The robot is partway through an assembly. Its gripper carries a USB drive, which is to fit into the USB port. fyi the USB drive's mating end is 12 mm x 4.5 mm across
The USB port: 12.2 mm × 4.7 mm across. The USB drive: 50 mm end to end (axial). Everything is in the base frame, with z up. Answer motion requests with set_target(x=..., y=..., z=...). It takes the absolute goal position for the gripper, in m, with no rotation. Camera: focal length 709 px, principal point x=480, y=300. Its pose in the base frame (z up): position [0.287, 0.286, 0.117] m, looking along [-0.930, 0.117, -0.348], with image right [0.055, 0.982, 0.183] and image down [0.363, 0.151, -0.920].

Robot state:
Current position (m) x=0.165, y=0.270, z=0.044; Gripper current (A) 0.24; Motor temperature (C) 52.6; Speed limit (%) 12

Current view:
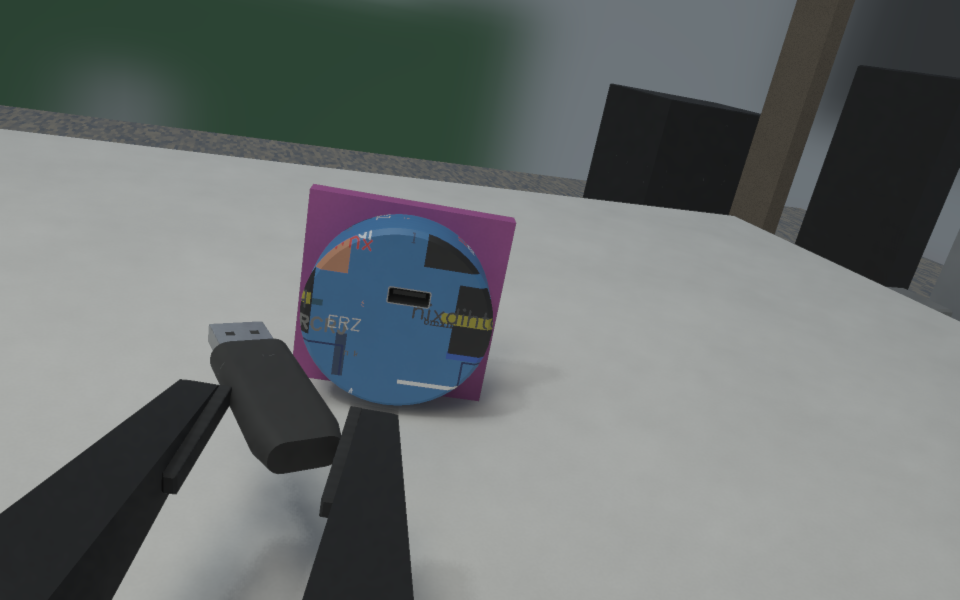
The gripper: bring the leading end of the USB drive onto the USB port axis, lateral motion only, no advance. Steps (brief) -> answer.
Now at x=0.165, y=0.270, z=0.044
Move by x=0.000, y=0.039, z=-0.003
x: 0.165 + 0.000 = 0.165
y: 0.270 + 0.039 = 0.309
z: 0.044 - 0.003 = 0.041
Answer: set_target(x=0.165, y=0.309, z=0.041)
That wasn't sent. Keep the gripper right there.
set_target(x=0.165, y=0.270, z=0.044)
